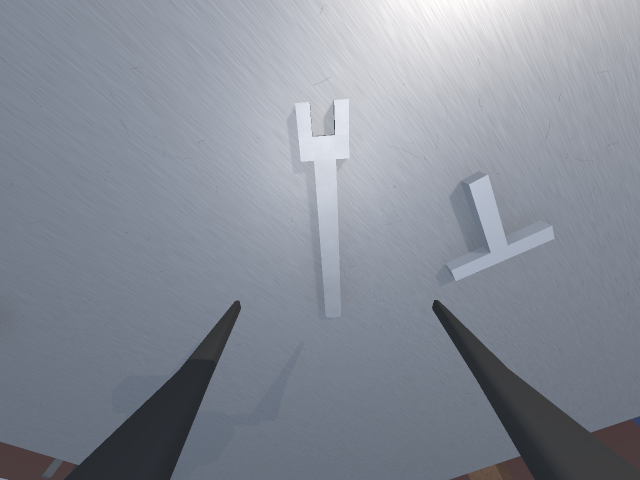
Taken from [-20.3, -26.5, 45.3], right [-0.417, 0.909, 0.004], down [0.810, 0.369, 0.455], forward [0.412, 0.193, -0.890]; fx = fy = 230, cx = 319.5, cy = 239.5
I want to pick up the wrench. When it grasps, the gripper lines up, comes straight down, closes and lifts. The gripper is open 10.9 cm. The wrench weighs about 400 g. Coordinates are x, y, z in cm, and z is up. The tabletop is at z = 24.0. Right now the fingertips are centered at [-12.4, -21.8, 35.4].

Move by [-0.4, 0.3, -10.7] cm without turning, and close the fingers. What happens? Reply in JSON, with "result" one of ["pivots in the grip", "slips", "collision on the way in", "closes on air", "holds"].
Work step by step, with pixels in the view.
Open fingertips: [277, 225] and [389, 225]
Their height above the table: 0.7 cm
Way in: clear.
The fingers overlap it by 0.3 cm from their tips.
Width at the pads: 1.8 cm
Once gripped, the pads press on it head-on.
Weight: about 400 g
Center of mass: [328, 221], 0.3 cm horizontally from the middle of where it's gripped
The pads can hold that.
Answer: {"result": "holds"}
